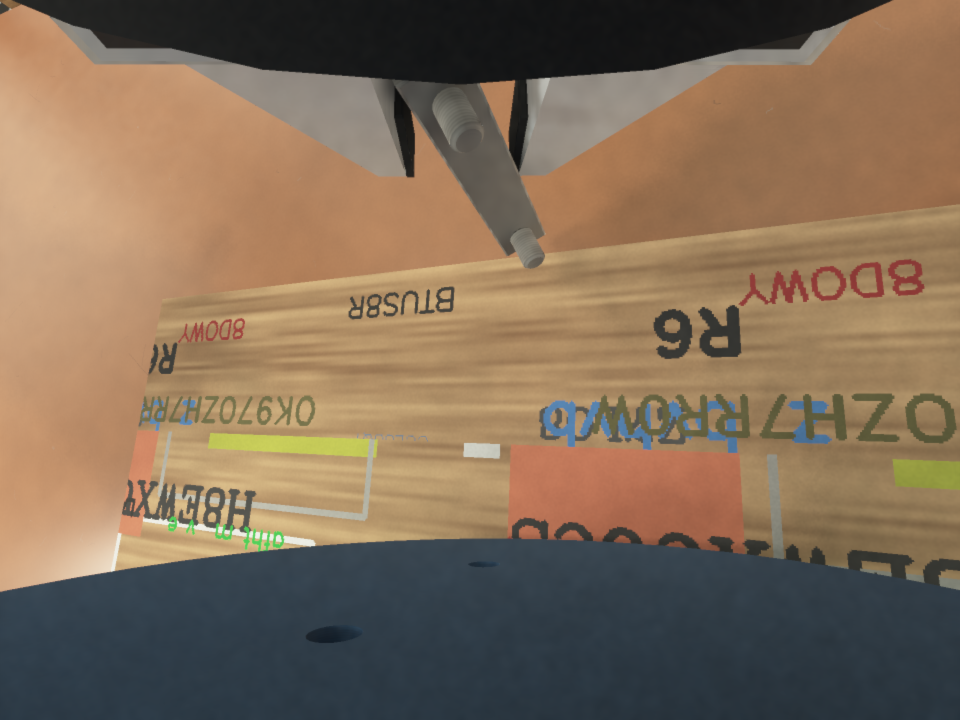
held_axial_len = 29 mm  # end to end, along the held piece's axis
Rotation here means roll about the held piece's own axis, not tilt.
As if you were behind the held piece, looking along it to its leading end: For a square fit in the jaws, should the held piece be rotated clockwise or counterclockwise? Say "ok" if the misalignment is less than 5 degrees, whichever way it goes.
counterclockwise
